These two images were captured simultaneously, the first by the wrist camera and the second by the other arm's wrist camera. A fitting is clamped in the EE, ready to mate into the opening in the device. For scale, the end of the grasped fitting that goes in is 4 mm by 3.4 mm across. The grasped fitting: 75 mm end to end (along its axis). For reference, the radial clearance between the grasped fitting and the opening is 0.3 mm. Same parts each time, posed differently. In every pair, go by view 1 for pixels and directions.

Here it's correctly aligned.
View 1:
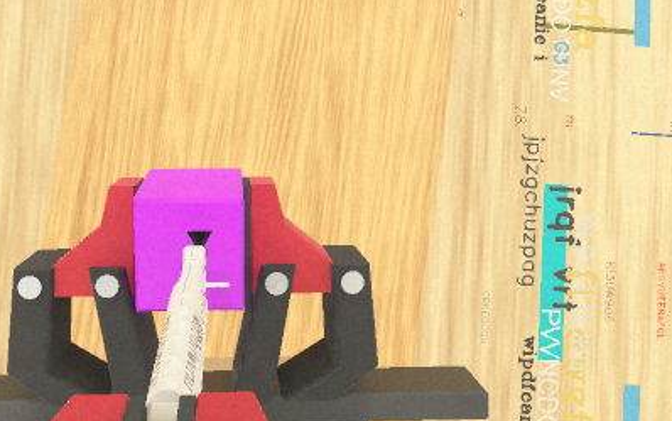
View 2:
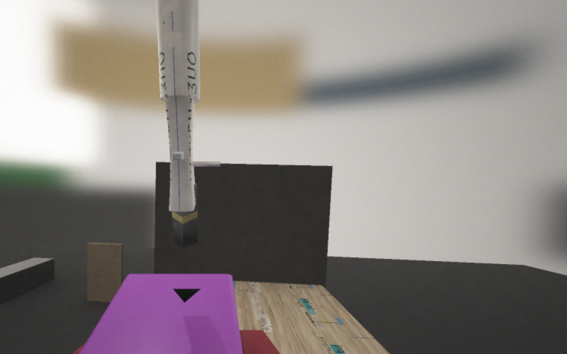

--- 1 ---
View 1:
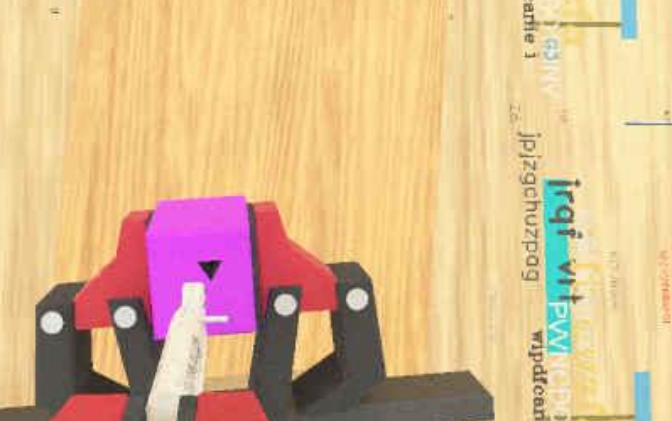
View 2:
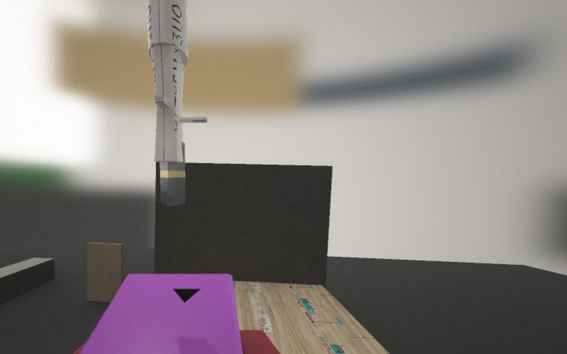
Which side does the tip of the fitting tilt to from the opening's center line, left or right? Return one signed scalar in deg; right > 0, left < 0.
+1
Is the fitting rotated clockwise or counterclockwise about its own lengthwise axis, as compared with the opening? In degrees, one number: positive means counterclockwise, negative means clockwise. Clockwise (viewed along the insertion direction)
-3
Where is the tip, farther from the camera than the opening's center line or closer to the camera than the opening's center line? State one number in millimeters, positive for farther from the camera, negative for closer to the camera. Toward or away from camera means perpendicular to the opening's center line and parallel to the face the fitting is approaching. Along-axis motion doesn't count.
-0.5

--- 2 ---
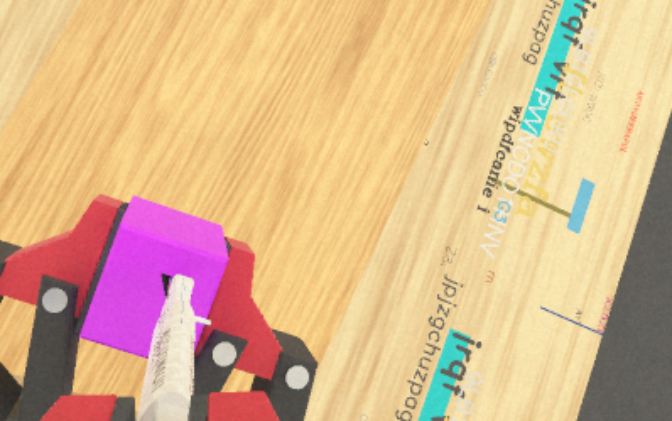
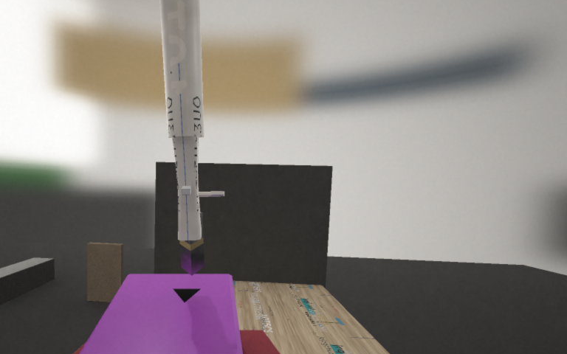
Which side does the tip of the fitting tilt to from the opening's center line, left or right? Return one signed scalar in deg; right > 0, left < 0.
+1
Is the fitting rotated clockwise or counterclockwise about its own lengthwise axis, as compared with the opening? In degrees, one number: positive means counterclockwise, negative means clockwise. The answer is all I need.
+1
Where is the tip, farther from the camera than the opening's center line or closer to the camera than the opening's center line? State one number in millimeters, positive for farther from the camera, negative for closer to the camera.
-0.8

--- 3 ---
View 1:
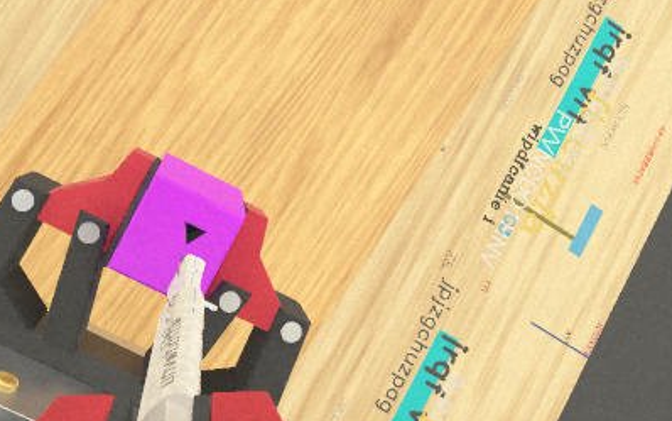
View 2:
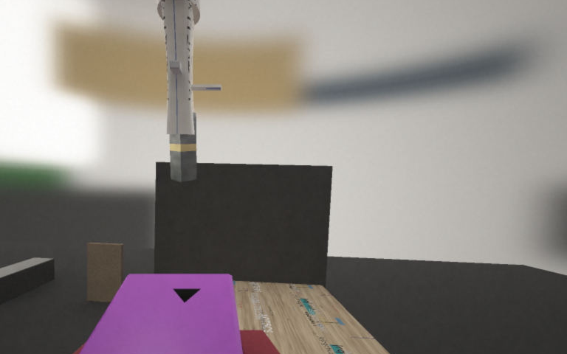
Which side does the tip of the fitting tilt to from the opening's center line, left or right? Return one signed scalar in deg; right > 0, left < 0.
0
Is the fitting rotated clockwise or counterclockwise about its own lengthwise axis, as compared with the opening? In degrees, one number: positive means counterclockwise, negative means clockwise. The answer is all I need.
0
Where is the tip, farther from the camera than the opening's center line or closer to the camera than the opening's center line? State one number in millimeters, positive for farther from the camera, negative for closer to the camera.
0.0

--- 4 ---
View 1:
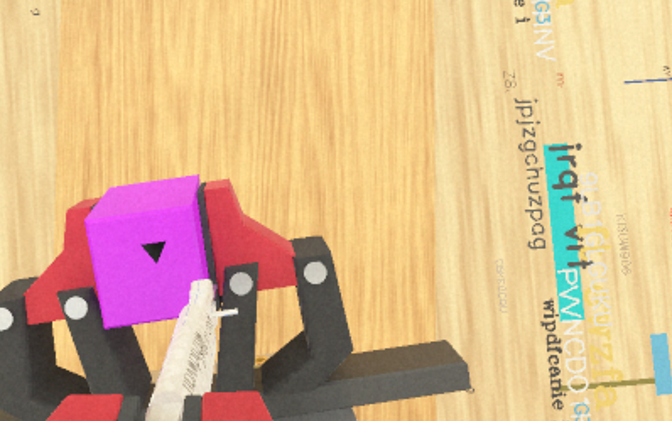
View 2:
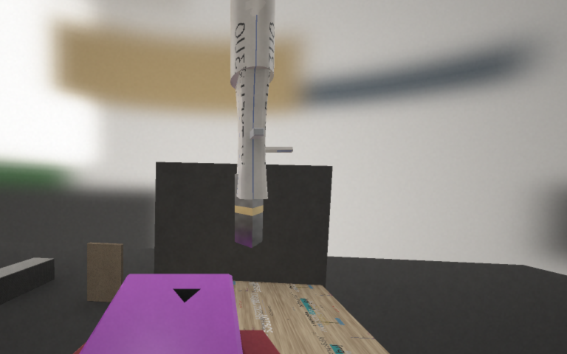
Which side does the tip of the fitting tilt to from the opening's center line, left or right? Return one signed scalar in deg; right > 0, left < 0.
+3
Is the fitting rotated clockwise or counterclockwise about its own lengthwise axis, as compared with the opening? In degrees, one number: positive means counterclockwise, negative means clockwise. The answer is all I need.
0
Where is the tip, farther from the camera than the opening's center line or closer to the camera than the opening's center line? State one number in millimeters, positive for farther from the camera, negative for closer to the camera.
+1.4
